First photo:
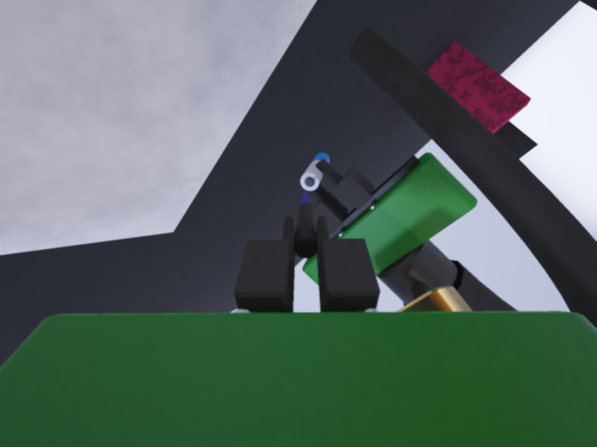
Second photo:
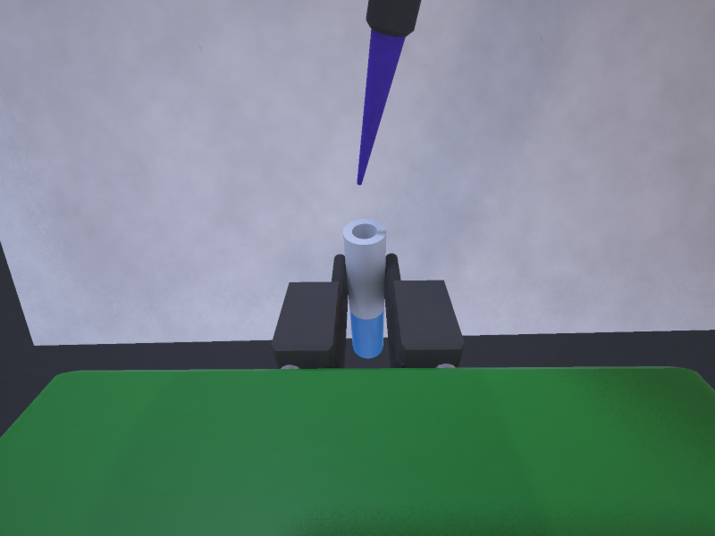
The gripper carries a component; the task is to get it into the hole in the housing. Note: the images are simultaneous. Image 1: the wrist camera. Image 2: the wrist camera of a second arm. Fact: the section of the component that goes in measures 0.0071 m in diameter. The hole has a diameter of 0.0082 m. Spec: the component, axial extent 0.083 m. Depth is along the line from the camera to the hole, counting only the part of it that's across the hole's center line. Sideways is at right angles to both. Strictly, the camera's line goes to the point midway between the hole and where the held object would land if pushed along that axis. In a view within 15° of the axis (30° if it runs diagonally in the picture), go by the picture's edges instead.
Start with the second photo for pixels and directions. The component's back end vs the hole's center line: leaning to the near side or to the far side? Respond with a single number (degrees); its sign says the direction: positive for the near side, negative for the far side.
6
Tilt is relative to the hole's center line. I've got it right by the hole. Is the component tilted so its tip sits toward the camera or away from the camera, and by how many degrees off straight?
Tip away from the camera, 6°
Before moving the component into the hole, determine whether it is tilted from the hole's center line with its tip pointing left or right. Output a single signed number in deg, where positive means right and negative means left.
-11
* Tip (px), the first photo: [305, 192]
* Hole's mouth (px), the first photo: [309, 181]
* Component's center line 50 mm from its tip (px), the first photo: [305, 219]
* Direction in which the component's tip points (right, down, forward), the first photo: [0.02, -0.39, 0.92]
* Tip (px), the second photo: [359, 183]
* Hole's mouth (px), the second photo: [364, 231]
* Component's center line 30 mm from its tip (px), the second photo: [382, 64]
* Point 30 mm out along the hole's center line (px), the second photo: [361, 136]
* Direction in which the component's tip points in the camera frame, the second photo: [-0.16, 0.65, 0.75]
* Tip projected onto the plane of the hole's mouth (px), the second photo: [361, 233]
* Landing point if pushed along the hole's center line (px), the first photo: [309, 183]
